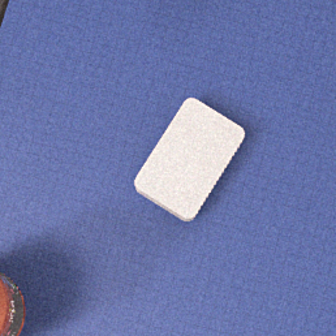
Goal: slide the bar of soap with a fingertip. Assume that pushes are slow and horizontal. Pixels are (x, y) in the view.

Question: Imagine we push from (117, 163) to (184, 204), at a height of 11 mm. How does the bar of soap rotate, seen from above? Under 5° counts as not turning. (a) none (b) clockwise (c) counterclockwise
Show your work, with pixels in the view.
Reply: In the view, it goes mostly right.
The center of mass is at (189, 160).
The push's line passes below the center of mass.
Pushing right, below the center of mass, turns it counterclockwise.
Answer: c
